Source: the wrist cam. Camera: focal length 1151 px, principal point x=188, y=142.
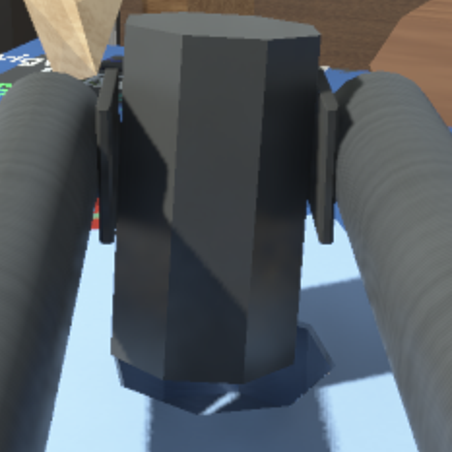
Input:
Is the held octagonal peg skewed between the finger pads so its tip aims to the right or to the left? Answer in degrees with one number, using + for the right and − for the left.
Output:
-3
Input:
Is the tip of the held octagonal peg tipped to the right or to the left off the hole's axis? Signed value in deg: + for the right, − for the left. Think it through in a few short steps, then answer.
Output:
Tip at x=201, y=344
30 mm back along its center line: x=217, y=93
If it were straight, that would be at x=202, y=99
The difference has a component of 14.9 px to the right
At about 9.07 px/mm, that's 14.9 / 9.07 = 1.6 mm
Its back end leans asin(1.6 / 30) = 3° that way, so its tip points to the left
Answer: -3
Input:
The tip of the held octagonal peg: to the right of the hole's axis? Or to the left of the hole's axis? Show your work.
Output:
Tip at x=201, y=344, hole at x=220, y=353
Gap along the axis ≈ 1.5 mm
Pushed straight in, it lands at x=201, y=355
Its miss has a component of 19.2 px to the left
Scale that way ≈ 8.48 px/mm
Offset = 19.2 / 8.48 = 2.3 mm
Answer: left
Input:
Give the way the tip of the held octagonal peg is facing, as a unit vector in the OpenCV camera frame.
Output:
[-0.06, 0.97, 0.22]
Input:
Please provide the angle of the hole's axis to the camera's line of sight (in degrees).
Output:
61
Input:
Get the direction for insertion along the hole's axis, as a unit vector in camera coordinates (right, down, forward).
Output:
[0.00, 0.95, 0.32]
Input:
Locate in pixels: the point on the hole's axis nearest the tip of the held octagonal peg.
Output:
x=220, y=342
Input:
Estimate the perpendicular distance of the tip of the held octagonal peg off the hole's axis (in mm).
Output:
2.3
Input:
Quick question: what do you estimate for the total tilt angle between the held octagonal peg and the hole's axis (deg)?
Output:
7
